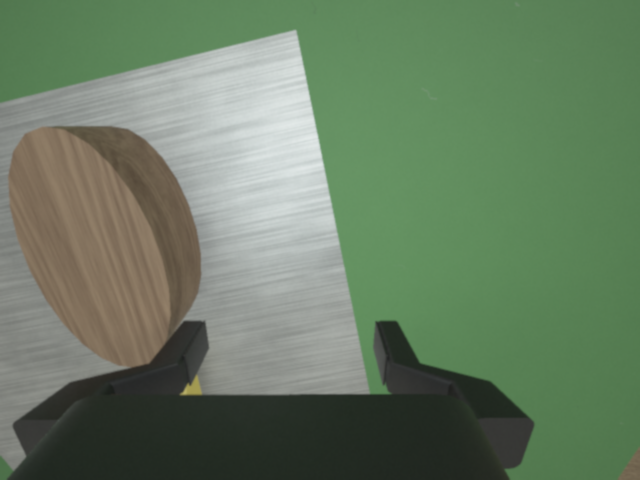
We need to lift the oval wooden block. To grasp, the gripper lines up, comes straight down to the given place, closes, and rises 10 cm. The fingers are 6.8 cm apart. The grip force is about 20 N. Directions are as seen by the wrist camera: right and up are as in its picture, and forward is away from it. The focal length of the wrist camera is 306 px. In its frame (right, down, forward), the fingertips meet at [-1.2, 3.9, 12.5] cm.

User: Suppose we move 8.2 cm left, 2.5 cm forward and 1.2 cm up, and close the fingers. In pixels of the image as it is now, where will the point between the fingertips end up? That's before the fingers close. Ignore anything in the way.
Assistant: [127, 293]

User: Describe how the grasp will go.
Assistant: It's held firmly, and lifts cleanly.
